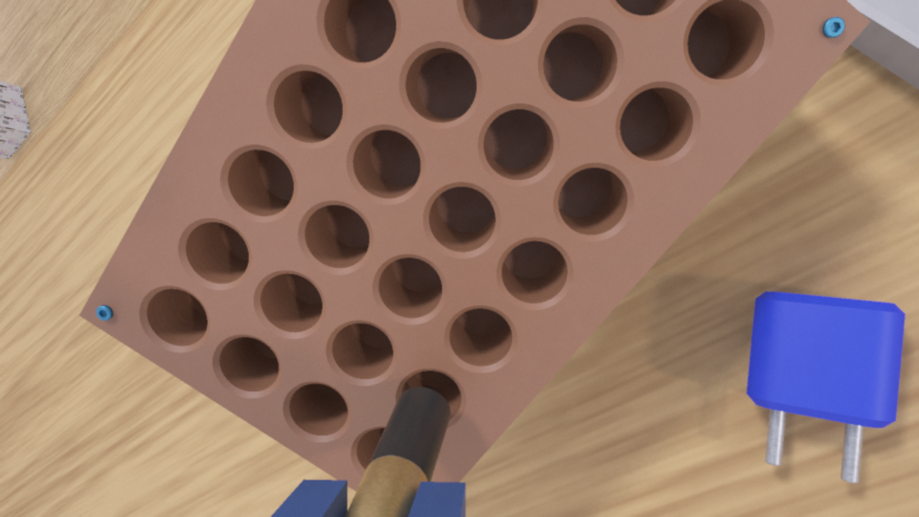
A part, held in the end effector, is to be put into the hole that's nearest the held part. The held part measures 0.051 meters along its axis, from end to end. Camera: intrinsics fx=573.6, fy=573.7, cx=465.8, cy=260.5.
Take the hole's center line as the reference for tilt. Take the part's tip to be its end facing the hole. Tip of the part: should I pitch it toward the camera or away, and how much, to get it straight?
Away, 8°
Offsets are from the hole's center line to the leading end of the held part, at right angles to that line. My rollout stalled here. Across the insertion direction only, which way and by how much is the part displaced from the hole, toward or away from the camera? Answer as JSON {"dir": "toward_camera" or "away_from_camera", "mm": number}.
{"dir": "toward_camera", "mm": 1}
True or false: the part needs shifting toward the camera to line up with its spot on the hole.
False
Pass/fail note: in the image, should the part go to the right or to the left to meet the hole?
To the right
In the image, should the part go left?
No
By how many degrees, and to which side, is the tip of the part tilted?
5° to the right
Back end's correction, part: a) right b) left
a
